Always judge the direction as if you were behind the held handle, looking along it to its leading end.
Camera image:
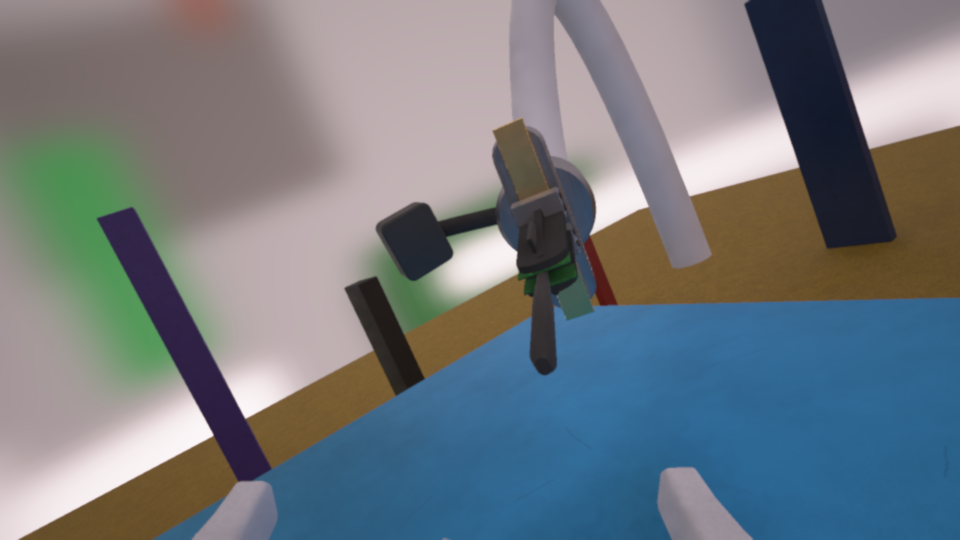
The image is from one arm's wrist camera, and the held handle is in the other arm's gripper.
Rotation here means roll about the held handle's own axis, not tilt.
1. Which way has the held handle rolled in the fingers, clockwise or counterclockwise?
clockwise
